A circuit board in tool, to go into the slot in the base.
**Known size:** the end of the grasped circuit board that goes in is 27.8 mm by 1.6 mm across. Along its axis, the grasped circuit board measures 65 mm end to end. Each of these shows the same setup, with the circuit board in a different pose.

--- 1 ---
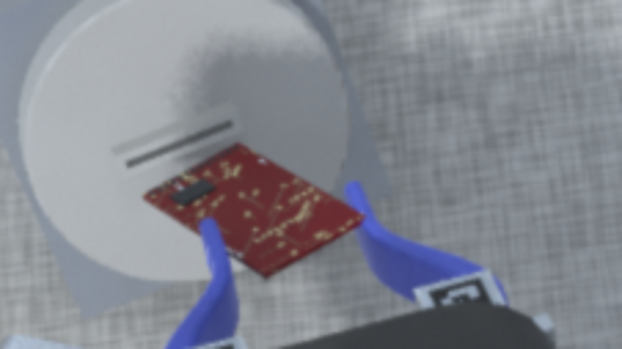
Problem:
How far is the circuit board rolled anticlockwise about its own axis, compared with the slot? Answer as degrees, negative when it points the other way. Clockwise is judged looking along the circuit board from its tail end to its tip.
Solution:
-1

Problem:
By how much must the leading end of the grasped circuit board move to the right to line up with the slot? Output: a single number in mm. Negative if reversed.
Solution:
0.0

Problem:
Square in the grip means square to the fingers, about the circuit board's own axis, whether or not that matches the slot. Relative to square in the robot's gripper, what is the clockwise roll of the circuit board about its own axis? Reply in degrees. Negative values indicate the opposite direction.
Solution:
-8

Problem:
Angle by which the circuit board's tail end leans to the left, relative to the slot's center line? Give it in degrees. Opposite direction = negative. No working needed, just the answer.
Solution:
-17

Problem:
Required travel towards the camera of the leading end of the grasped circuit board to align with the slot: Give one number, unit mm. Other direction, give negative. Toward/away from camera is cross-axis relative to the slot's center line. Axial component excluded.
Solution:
0.0
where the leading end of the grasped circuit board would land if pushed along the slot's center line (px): (179, 144)
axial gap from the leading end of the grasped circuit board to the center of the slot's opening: 16.5 mm

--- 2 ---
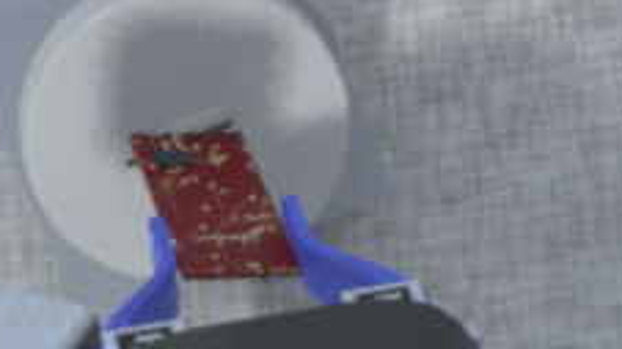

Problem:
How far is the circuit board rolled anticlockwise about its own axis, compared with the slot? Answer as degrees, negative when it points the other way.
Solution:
-24

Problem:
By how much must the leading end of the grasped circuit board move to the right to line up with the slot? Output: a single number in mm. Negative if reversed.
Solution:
-2.0

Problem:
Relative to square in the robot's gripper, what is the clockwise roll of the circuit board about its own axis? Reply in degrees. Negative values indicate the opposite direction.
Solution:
10

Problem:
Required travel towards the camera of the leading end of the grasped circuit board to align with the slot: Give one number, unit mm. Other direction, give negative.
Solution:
-3.6
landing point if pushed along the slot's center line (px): (182, 129)
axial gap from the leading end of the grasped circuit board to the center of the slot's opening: 3.7 mm

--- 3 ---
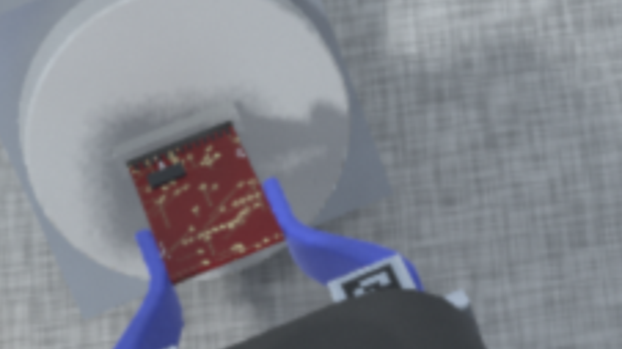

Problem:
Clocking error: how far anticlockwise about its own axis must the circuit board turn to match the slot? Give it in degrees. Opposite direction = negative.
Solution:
0

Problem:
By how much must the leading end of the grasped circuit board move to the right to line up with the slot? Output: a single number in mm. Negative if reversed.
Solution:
0.0

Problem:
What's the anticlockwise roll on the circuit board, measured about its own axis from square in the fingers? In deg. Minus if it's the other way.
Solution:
0

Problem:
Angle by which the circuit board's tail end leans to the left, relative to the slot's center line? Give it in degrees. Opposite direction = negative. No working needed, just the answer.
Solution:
0

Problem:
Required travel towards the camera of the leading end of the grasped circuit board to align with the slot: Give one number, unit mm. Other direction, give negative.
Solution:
0.0
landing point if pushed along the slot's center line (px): (179, 144)
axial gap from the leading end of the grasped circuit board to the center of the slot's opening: 3.2 mm

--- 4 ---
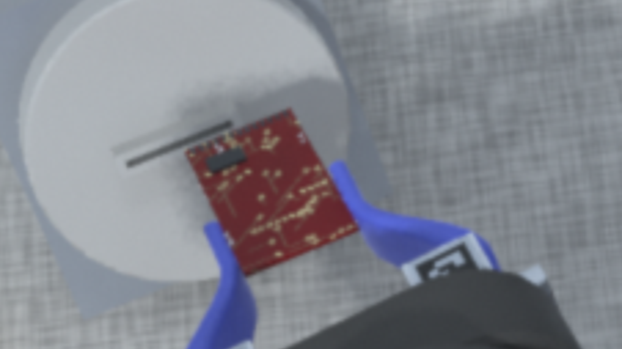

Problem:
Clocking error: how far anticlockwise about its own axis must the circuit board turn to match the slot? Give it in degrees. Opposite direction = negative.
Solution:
1

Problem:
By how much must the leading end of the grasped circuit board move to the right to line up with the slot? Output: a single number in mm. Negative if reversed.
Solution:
-14.4

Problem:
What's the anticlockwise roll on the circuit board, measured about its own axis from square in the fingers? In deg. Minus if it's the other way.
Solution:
-5

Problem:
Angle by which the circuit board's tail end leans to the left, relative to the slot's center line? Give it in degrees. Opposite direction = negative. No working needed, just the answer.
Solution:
-1

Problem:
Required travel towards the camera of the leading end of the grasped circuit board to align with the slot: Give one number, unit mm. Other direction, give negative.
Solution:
-5.4
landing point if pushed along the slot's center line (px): (224, 103)
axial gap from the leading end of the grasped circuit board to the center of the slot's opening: 18.0 mm

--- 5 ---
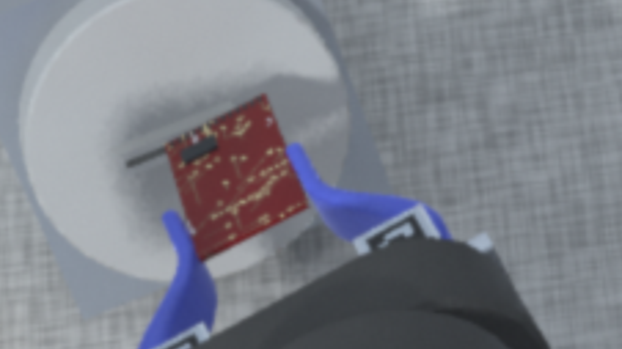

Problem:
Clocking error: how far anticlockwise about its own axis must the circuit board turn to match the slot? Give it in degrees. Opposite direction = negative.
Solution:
-7

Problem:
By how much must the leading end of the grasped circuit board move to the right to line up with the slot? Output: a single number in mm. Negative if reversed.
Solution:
-10.5

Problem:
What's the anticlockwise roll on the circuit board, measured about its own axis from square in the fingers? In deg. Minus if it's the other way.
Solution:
0

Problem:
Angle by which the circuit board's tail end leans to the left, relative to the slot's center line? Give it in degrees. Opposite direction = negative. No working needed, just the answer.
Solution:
2

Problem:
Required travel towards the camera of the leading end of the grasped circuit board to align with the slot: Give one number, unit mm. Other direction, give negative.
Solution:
-6.0
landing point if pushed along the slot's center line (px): (210, 107)
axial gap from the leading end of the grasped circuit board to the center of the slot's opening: 8.3 mm

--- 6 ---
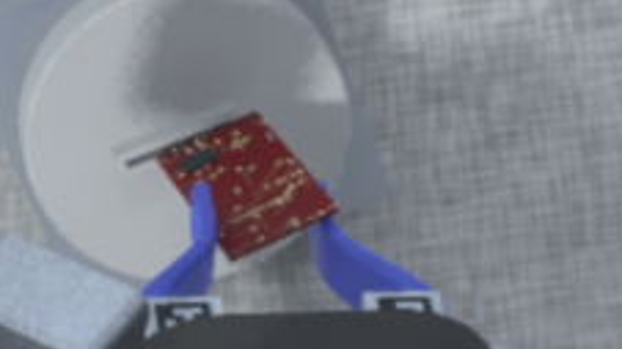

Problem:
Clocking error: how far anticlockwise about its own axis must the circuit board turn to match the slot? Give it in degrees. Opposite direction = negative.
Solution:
0

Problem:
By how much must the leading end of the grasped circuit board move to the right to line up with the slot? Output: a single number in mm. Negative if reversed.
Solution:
-6.9

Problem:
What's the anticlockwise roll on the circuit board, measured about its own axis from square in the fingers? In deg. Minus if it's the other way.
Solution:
23

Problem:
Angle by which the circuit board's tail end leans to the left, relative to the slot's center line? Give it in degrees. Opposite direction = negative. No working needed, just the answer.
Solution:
-6

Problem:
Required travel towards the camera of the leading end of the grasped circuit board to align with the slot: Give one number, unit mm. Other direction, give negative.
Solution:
-0.7
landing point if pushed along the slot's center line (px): (204, 131)
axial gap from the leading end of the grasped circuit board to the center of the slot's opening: 3.0 mm

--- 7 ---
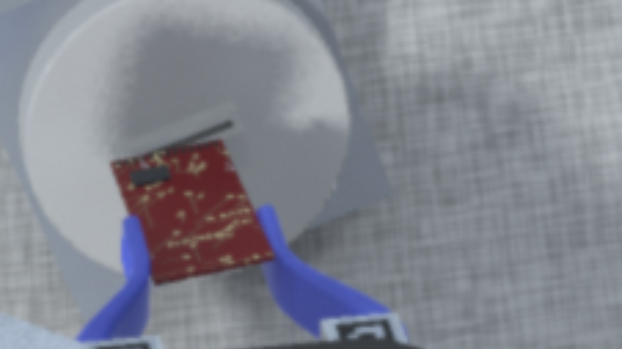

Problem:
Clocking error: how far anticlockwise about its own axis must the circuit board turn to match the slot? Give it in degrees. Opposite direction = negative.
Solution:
11

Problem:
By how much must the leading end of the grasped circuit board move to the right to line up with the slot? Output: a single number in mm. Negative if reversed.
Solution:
3.9

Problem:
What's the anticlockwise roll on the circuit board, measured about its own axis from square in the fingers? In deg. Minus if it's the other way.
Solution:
8

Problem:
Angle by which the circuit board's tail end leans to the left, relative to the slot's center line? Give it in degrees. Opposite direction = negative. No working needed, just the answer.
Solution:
0

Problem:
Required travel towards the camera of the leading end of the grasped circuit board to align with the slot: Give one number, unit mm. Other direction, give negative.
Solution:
-3.4
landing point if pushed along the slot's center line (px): (160, 138)
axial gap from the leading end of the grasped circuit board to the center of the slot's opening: 8.9 mm

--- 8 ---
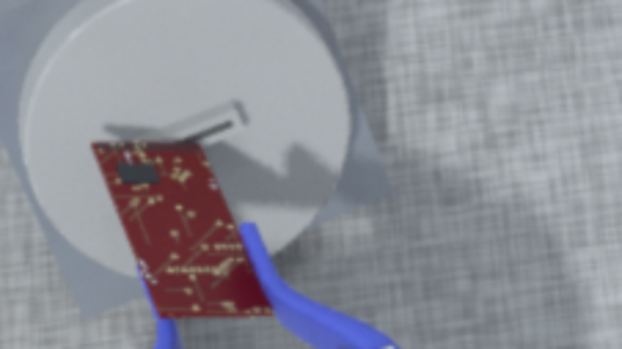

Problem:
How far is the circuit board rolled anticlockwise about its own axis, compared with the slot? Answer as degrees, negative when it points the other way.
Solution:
-30

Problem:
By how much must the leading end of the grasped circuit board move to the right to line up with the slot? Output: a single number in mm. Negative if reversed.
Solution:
7.8

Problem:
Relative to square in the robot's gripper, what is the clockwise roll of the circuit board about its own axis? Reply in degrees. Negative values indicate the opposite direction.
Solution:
27

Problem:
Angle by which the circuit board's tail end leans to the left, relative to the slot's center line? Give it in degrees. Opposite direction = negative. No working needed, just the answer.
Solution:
-1

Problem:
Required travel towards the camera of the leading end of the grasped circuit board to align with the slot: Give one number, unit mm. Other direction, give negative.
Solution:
-5.2
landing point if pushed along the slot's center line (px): (143, 137)
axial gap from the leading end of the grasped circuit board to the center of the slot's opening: 3.9 mm
